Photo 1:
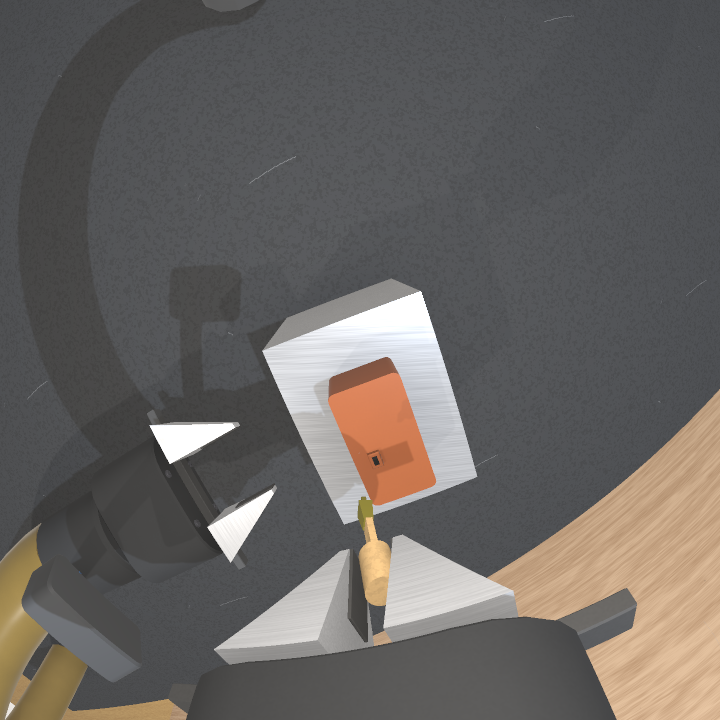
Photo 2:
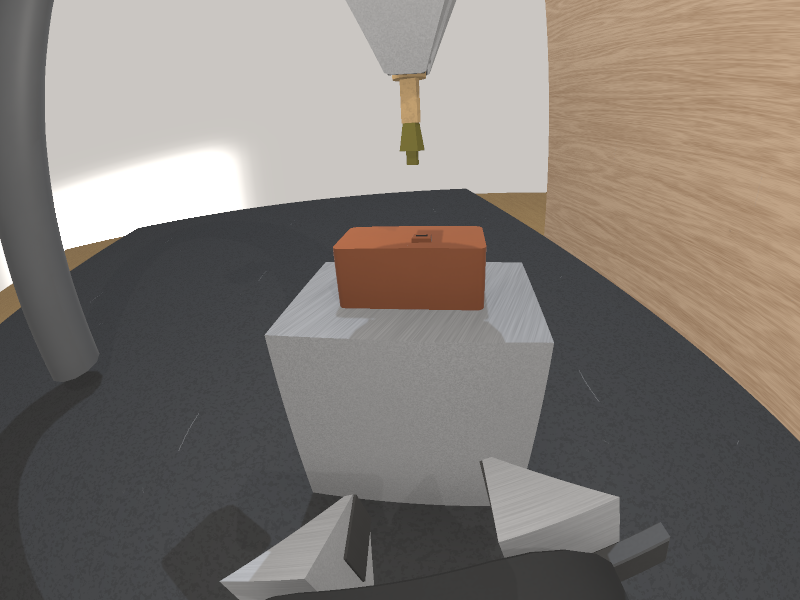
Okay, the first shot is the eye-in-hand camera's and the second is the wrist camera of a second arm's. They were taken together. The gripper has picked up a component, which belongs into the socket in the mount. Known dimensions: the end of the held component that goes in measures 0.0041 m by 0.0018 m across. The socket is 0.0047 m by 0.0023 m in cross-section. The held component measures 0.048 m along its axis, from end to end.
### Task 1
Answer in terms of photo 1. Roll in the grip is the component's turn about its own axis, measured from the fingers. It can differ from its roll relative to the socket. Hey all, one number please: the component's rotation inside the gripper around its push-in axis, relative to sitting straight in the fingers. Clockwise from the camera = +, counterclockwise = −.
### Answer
24°

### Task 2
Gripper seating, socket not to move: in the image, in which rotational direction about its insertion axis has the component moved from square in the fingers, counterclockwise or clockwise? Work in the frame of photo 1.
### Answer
Clockwise

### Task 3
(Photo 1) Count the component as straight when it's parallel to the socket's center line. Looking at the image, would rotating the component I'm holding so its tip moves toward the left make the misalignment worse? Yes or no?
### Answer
Yes

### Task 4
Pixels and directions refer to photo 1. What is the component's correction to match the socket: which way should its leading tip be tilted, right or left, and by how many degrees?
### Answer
Right, 3 degrees

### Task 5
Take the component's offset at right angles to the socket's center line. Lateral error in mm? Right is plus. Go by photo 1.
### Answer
-7.7 mm

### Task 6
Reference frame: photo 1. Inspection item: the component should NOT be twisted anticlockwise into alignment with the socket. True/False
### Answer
False

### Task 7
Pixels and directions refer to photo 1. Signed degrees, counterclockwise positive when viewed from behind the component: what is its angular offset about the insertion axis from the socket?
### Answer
-24
